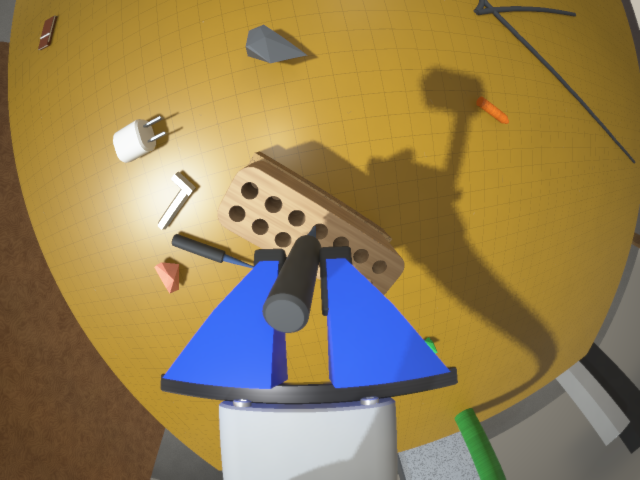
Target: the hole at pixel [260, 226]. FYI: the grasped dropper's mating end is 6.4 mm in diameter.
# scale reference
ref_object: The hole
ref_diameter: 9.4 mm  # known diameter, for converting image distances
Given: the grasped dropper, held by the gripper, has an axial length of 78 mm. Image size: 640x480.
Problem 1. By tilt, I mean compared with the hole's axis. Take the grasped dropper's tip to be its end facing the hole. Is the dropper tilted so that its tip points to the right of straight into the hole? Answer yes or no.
yes
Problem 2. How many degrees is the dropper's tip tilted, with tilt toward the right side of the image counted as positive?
9.3°
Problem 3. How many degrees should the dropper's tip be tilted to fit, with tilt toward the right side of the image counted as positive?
-9.3°
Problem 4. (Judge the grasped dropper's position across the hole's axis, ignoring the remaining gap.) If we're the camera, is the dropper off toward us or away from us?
toward us
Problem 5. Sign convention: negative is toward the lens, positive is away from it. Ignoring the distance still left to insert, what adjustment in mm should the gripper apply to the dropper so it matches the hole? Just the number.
6.3
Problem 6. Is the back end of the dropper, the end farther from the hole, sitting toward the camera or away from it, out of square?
Toward the camera
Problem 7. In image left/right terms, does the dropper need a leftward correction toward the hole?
Yes
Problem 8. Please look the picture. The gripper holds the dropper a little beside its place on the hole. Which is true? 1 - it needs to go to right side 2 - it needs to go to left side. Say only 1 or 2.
2
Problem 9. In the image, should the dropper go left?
Yes
